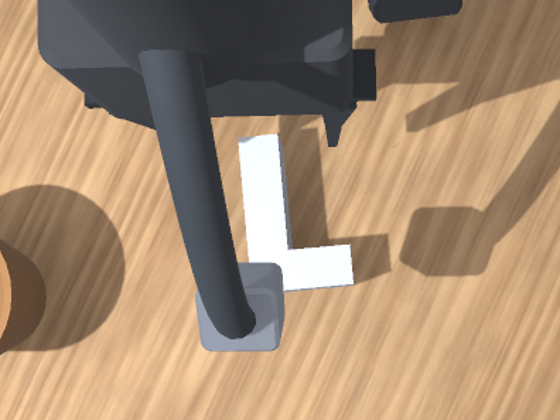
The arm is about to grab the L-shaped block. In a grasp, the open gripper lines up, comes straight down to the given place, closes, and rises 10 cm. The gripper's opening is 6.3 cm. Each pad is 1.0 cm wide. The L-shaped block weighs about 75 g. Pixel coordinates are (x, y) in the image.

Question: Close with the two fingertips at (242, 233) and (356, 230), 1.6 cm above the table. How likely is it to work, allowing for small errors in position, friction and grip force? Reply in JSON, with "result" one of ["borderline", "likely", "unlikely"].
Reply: {"result": "likely"}
